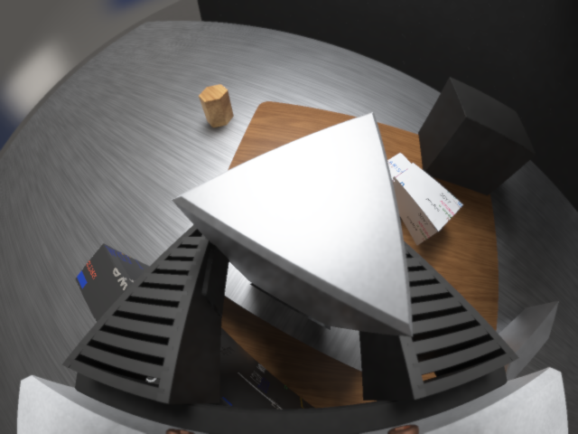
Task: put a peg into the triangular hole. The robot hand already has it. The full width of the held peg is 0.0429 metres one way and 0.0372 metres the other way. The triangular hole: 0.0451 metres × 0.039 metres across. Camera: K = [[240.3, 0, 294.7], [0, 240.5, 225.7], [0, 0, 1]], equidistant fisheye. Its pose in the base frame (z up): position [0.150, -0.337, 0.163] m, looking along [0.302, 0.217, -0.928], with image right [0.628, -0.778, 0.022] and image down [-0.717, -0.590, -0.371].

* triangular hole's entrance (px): (302, 284)
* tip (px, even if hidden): (300, 282)
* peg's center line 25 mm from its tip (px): (302, 272)
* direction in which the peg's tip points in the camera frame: [-0.02, 0.37, 0.93]
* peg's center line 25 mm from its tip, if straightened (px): (302, 272)
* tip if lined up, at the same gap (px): (302, 284)

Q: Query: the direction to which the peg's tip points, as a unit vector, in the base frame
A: [0.00, 0.00, -1.00]

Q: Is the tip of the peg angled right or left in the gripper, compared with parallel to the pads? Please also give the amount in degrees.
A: 0 degrees

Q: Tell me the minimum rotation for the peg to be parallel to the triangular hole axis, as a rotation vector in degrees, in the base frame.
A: [0, 0, 0]

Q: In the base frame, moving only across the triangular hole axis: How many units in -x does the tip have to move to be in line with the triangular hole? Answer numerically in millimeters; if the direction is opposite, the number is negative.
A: +0.2

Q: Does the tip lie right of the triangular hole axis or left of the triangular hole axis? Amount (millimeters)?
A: left, 1.3 mm

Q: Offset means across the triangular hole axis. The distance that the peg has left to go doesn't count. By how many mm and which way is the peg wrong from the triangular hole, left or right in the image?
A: 1.3 mm left

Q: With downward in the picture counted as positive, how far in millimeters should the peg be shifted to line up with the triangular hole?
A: +1.3 mm

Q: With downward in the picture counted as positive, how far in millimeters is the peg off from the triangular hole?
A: -1.3 mm
